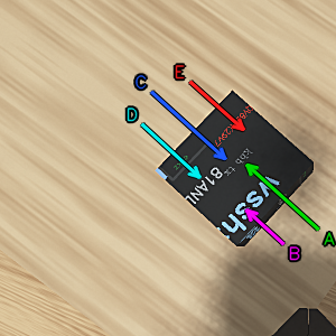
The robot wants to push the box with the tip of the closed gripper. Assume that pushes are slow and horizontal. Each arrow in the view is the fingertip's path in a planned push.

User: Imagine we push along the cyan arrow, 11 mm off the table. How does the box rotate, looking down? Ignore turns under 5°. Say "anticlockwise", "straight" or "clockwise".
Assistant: anticlockwise
